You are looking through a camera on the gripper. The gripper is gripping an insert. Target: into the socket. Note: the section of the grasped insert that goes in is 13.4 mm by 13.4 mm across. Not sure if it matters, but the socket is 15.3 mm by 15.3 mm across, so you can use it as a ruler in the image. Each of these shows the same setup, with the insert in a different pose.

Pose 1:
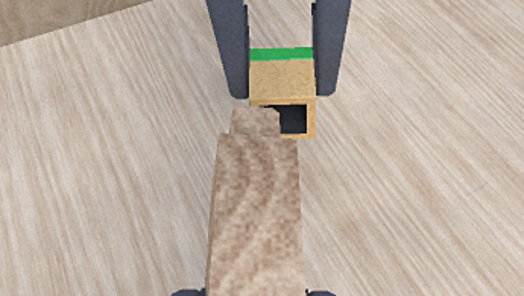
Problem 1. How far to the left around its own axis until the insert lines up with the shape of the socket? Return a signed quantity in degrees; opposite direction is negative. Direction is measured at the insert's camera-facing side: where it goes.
11
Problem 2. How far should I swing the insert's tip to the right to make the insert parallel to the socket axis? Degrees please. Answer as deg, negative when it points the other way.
0
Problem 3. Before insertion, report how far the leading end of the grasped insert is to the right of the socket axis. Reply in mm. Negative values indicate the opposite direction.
-9.4
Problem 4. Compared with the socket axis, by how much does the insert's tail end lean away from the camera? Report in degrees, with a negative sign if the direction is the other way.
0
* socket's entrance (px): [283, 119]
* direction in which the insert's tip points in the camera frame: [-0.03, -0.65, 0.76]

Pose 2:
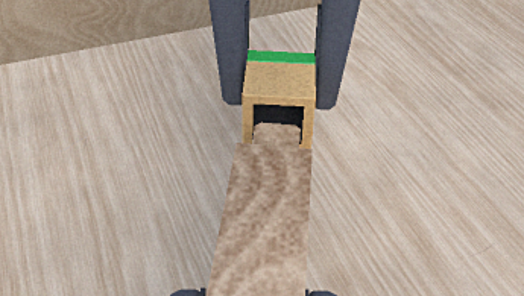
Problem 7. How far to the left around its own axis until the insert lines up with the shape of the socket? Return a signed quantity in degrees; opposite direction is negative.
0
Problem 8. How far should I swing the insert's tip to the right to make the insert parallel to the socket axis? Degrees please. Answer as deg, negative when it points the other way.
-3
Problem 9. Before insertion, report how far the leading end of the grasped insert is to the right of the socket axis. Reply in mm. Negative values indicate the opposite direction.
0.2
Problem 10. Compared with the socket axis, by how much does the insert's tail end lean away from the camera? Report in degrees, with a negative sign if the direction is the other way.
1
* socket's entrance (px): [277, 124]
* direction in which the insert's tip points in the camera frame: [0.08, -0.54, 0.84]

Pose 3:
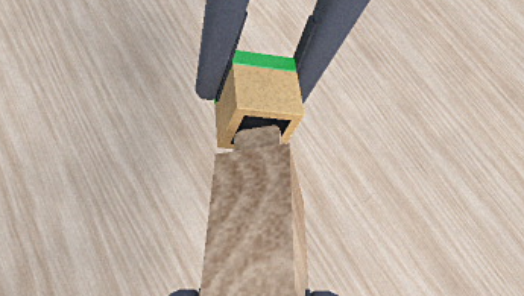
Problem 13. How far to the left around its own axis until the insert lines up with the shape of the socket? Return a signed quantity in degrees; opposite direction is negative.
-29
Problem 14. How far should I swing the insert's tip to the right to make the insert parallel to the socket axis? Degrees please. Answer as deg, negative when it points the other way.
-6
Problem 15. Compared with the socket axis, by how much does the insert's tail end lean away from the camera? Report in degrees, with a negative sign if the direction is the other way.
-15
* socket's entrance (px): [260, 132]
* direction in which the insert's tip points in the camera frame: [-0.02, -0.52, 0.86]

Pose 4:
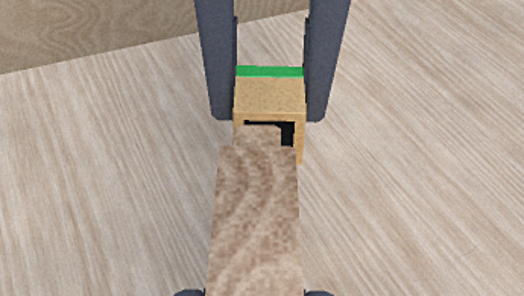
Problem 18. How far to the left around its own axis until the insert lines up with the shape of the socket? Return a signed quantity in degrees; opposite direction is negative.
0
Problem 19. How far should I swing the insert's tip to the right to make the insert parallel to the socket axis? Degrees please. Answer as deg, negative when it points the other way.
0
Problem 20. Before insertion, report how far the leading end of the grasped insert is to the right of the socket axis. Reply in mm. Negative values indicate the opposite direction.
-3.4
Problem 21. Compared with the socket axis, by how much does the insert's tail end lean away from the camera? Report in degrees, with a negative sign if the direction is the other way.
0
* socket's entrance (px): [268, 139]
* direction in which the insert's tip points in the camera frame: [-0.02, -0.53, 0.85]

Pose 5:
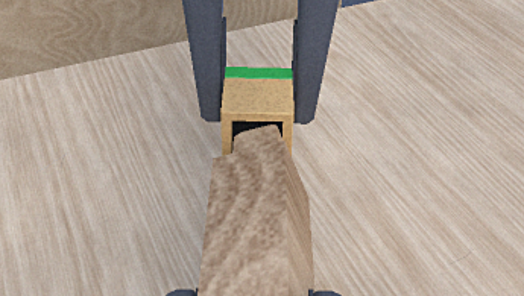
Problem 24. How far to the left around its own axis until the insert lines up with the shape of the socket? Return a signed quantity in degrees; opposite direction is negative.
-20
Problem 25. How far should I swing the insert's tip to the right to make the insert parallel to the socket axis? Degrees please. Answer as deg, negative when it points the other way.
0
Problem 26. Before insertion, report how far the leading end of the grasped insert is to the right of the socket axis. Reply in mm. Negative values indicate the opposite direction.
1.8
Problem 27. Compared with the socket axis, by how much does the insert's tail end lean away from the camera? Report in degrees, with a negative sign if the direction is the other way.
0
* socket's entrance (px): [256, 140]
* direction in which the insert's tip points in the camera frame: [-0.02, -0.52, 0.86]

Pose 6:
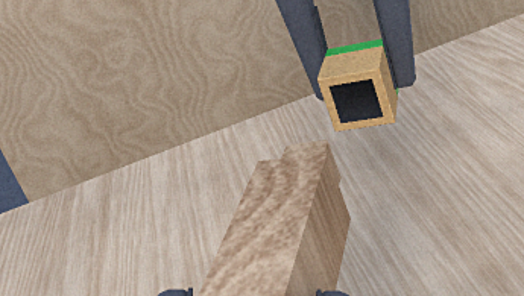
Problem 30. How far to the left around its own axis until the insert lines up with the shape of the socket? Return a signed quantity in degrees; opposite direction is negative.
0
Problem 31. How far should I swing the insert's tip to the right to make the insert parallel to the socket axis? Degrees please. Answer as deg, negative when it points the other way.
-1
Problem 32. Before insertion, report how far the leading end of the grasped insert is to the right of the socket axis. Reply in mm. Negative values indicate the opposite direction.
-8.4
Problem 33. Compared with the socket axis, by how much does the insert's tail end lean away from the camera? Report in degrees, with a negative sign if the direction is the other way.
2
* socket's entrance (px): [356, 101]
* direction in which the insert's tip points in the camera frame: [0.25, -0.43, 0.87]

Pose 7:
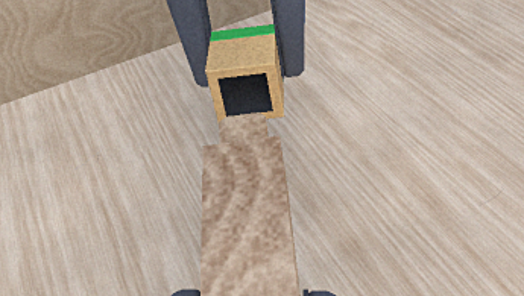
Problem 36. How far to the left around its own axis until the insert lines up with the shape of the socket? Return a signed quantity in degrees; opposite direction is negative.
2
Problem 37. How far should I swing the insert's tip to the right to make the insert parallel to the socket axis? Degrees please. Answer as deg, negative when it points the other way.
5
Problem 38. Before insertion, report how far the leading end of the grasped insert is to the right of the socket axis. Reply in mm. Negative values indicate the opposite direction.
0.2
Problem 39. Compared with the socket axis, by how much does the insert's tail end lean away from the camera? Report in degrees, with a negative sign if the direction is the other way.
6
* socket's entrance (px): [245, 95]
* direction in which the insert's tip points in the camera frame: [-0.09, -0.60, 0.79]

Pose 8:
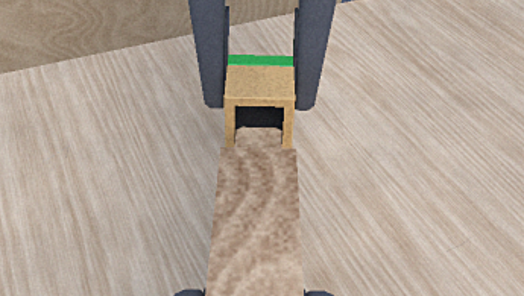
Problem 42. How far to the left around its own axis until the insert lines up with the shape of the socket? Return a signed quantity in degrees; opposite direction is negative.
0
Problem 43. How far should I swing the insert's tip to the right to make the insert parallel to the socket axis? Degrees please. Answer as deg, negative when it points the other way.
0
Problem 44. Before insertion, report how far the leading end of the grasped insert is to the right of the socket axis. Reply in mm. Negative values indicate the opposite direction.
0.0
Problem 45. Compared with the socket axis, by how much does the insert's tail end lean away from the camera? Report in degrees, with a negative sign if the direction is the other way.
0
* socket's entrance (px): [259, 125]
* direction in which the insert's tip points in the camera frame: [-0.02, -0.52, 0.86]
